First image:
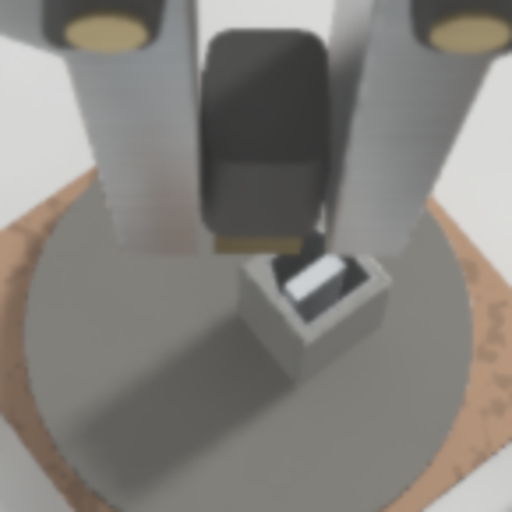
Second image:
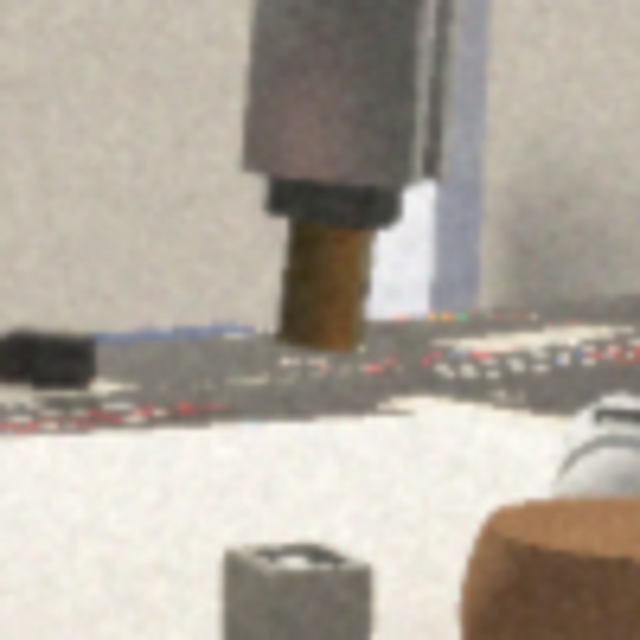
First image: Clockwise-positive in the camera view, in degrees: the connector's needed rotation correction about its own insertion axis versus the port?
-37°
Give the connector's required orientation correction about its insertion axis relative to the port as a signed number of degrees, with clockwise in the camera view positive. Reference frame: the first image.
-37°
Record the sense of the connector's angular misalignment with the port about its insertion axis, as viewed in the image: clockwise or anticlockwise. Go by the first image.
clockwise
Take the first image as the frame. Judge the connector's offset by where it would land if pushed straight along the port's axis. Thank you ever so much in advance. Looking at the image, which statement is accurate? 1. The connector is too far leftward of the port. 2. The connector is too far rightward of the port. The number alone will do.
1
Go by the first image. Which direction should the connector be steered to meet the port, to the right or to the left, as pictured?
It should be steered to the right.
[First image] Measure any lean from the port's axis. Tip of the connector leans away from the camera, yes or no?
Yes
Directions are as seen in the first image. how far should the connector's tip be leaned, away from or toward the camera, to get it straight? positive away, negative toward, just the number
-4°
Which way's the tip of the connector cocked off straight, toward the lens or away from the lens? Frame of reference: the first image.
Away
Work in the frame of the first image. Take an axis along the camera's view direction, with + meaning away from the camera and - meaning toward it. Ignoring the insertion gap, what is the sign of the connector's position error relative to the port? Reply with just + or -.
-
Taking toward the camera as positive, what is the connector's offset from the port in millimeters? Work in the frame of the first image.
3.3 mm
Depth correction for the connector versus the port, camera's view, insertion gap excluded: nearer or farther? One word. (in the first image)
farther
